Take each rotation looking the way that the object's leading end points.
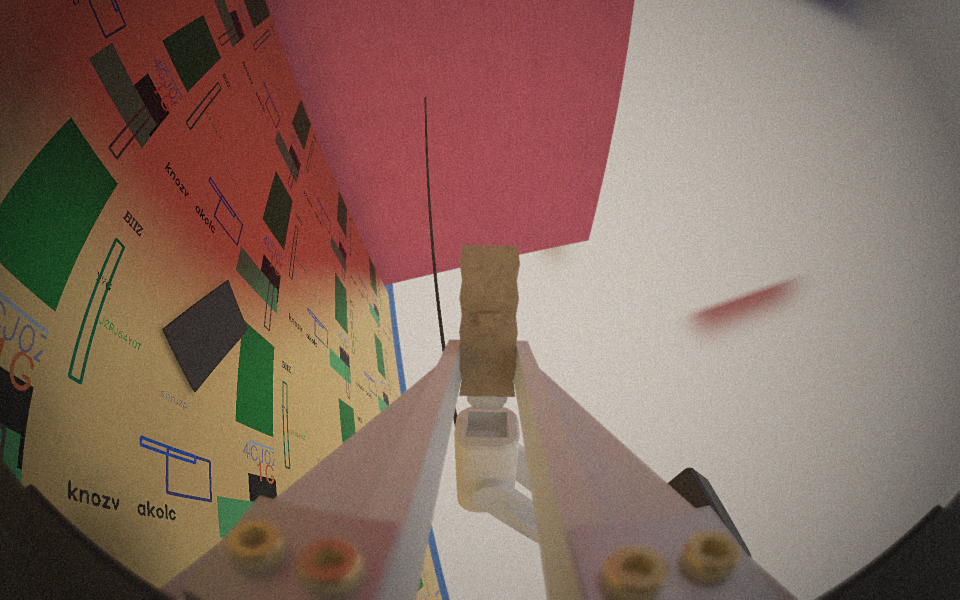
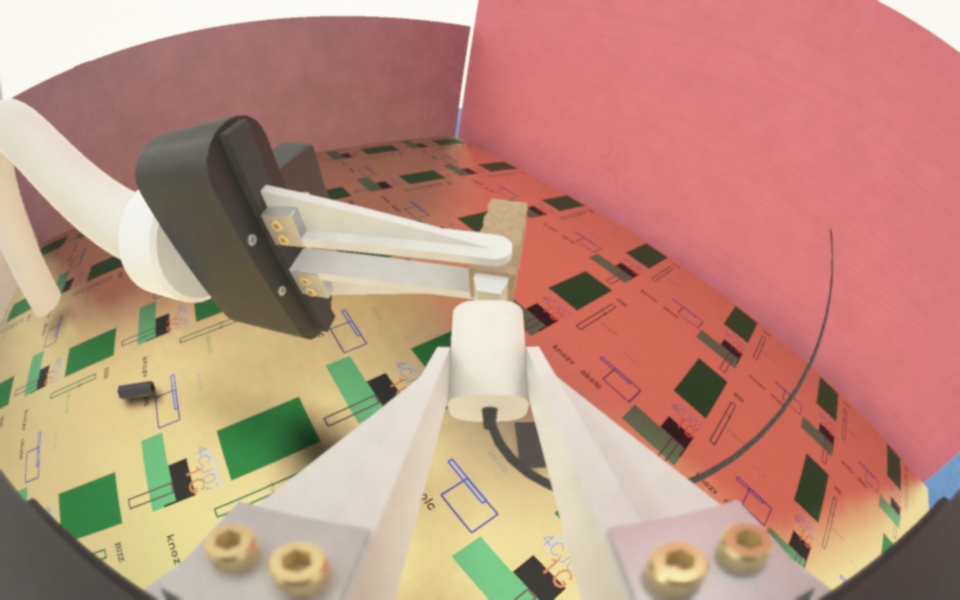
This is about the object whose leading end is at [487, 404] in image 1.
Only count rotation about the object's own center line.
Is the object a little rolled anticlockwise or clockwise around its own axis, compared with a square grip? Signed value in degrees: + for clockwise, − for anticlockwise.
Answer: 0
